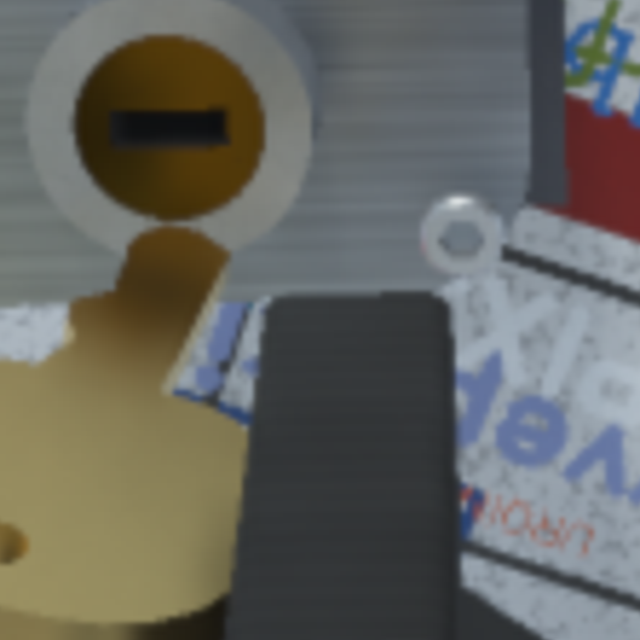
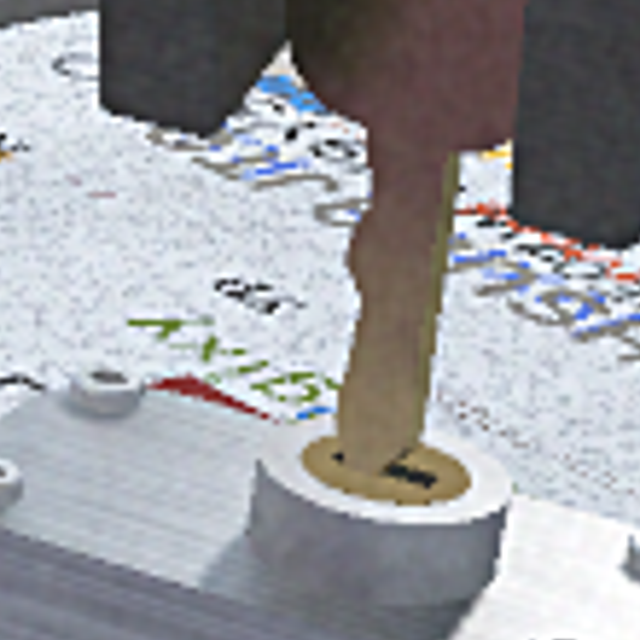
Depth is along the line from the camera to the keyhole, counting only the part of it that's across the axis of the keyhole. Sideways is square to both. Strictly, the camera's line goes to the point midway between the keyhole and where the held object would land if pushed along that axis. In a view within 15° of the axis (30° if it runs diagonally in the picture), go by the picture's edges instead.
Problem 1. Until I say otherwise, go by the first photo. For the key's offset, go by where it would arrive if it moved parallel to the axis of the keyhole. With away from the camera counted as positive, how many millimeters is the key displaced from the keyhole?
6.5 mm

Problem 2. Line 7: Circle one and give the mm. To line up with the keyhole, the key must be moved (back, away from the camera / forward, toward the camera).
Forward, toward the camera, 6.5 mm

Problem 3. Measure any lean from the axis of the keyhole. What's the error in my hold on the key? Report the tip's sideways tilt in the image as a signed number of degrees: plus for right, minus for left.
4°

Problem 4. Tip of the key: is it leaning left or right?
Right.

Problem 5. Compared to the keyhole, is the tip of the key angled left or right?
Right.

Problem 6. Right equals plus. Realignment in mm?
-4.1 mm

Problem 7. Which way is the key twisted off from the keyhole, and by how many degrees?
Clockwise, 13°

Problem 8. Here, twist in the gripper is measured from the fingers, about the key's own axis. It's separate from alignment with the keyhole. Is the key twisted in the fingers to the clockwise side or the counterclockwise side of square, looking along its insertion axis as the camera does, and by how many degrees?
the clockwise side, 13 degrees

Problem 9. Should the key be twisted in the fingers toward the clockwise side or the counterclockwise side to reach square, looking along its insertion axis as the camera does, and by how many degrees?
the counterclockwise side, 13 degrees
